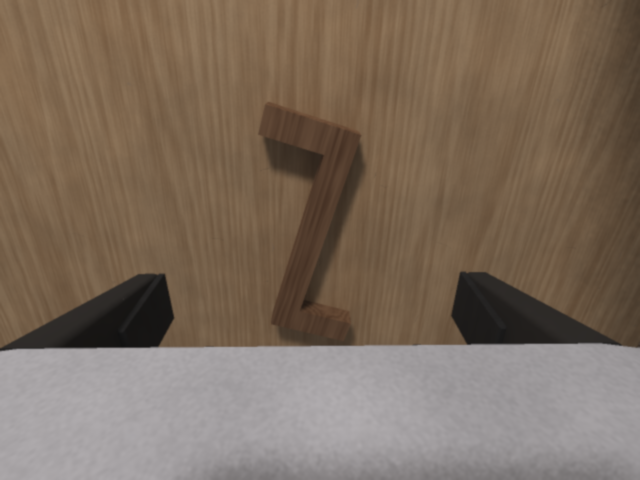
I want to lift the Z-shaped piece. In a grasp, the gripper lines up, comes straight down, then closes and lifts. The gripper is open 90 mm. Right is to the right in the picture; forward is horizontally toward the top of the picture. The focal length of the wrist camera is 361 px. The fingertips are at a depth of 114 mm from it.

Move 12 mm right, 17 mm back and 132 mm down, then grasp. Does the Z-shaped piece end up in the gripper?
Yes

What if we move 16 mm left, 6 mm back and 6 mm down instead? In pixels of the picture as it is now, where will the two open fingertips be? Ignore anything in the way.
(132, 301) and (399, 299)

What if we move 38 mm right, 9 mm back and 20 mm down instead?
(295, 282) and (531, 281)

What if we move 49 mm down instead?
(210, 231) and (415, 230)

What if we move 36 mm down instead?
(202, 244) and (423, 243)
